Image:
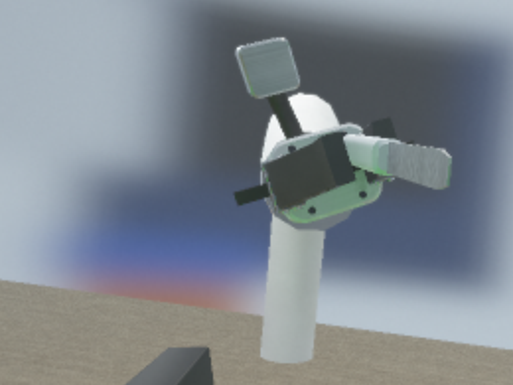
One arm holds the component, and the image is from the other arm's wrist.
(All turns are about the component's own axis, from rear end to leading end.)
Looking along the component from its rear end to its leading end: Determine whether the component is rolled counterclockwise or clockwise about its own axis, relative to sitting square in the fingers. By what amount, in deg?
19° counterclockwise
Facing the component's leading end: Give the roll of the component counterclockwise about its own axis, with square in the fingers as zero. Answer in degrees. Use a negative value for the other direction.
-19
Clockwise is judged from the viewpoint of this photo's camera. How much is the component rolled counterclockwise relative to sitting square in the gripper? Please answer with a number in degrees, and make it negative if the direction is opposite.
-19
